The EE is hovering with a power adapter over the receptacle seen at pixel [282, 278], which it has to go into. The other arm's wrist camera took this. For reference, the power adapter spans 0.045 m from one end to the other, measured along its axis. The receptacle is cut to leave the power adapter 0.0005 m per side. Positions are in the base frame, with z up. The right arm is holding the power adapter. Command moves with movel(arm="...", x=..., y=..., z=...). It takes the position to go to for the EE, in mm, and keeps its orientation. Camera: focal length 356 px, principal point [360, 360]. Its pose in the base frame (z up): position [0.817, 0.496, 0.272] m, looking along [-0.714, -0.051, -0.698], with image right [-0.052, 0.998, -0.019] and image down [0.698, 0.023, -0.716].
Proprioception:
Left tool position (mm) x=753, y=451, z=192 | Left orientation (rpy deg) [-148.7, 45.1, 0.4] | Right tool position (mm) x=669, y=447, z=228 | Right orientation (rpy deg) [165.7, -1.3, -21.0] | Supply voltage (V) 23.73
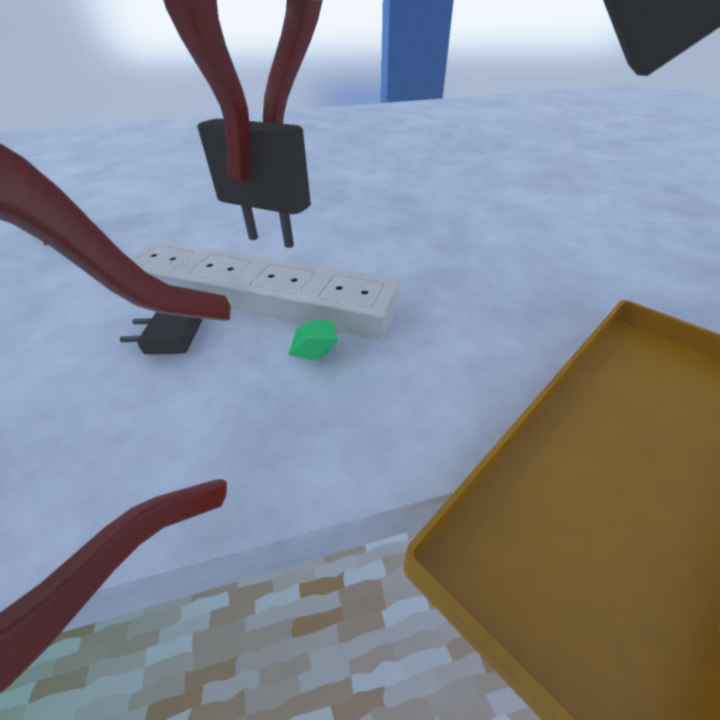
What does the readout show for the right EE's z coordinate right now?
228 mm

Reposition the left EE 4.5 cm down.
movel(arm="left", x=753, y=451, z=147)
